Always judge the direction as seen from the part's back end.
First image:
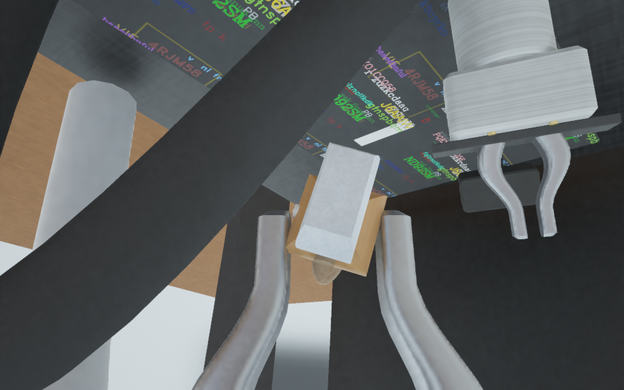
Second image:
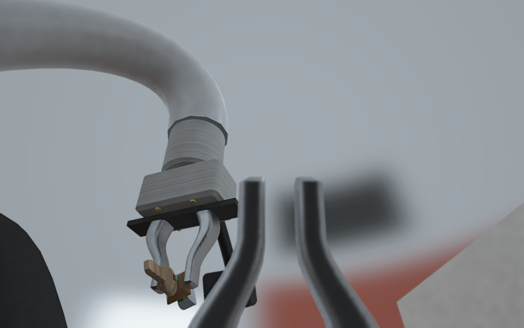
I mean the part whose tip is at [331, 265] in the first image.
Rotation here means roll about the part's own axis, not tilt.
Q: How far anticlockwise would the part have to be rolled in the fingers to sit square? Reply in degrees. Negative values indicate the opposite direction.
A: +17.2
